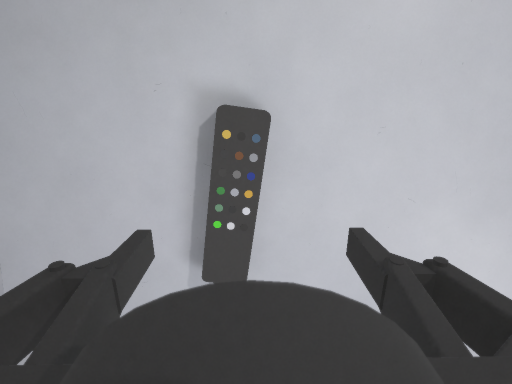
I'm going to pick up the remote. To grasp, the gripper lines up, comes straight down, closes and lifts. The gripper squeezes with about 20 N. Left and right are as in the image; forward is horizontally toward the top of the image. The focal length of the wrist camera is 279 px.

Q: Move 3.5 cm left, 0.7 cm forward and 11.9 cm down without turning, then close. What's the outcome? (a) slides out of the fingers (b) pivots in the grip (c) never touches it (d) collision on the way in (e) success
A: d

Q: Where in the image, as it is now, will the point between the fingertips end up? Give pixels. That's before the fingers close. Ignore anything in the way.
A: [208, 167]

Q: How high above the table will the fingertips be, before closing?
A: 1.2 cm

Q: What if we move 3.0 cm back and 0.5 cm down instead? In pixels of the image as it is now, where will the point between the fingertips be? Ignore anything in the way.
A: [251, 290]

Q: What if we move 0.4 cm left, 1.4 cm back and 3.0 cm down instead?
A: [244, 237]

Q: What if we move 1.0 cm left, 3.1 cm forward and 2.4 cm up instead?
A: [220, 198]
